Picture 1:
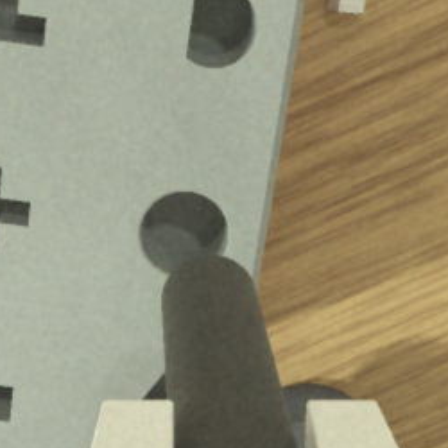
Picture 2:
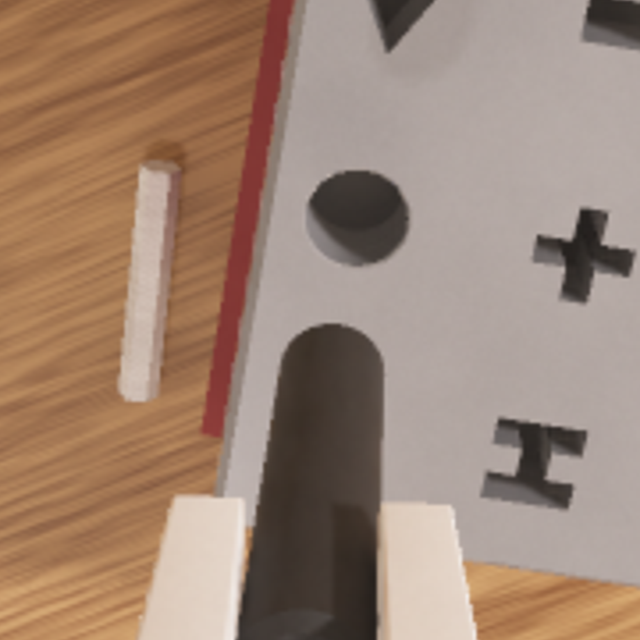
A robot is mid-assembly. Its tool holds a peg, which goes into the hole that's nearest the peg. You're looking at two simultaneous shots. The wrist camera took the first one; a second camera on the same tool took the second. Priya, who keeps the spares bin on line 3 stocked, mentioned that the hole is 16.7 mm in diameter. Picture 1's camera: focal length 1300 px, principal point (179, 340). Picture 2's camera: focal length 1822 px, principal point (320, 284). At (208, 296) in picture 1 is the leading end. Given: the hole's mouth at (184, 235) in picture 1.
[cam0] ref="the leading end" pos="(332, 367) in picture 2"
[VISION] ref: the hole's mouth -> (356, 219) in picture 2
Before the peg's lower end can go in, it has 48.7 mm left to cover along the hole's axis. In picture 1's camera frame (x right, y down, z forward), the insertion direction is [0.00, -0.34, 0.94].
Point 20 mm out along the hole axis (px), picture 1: (185, 265)
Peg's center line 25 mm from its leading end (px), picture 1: (218, 359)
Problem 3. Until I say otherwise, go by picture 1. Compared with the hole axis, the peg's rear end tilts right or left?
Right
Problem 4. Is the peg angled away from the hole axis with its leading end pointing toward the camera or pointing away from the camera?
Toward
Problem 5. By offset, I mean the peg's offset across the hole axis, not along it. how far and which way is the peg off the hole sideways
3.6 mm right
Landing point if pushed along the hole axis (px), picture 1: (203, 215)
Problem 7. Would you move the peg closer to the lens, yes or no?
No
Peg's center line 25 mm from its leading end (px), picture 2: (325, 446)
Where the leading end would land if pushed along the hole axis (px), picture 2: (334, 240)
